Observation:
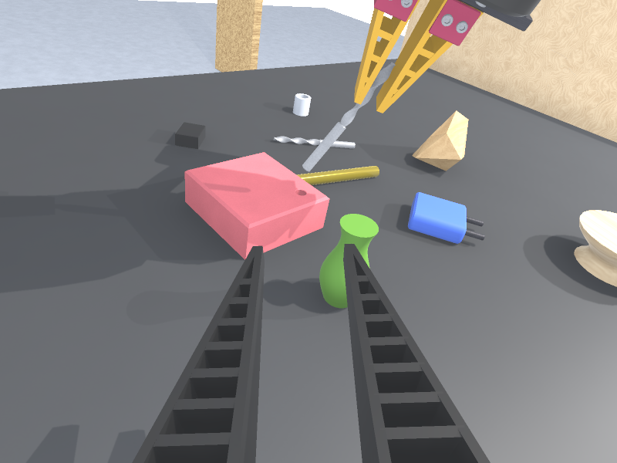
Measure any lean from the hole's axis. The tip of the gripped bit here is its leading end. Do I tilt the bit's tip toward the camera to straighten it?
No.

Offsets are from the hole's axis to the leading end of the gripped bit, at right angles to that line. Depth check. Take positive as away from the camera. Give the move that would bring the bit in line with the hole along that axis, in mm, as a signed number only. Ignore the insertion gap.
+2.9

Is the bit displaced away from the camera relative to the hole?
No

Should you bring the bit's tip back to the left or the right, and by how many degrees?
The right, 29°

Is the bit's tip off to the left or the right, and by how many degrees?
The left, 29°
